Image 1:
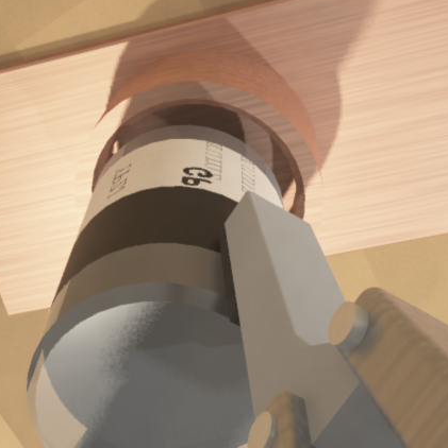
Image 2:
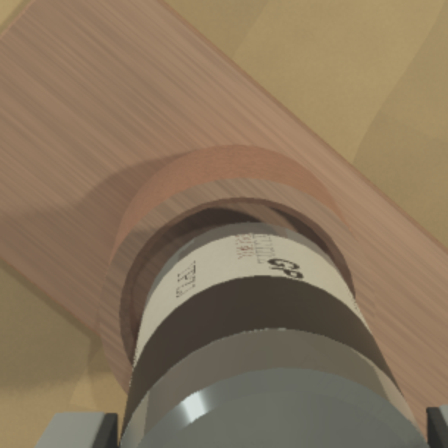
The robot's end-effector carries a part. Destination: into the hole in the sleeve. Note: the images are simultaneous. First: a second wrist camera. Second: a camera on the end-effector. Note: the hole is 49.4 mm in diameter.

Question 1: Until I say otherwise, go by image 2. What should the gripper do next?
Swing the part's back end 4 degrees away from the camera, pivoting on its leading end. Move the part 1.7 mm left and 1.2 mm toward the camera. Then guide it straight in.
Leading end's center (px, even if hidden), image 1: [188, 209]
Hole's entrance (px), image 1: [196, 199]
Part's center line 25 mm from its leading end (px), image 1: [181, 266]
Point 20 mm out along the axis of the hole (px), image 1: [187, 240]
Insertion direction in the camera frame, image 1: [0.12, -0.28, 0.95]
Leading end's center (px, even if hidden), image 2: [248, 323]
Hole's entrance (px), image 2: [239, 312]
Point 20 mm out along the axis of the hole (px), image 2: [245, 361]
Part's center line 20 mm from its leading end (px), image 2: [255, 368]
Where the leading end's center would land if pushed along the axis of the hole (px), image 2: [247, 316]
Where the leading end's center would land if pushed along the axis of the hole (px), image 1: [189, 203]

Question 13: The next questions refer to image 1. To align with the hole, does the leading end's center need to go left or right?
Right

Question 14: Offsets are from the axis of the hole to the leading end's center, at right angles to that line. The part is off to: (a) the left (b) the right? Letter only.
a
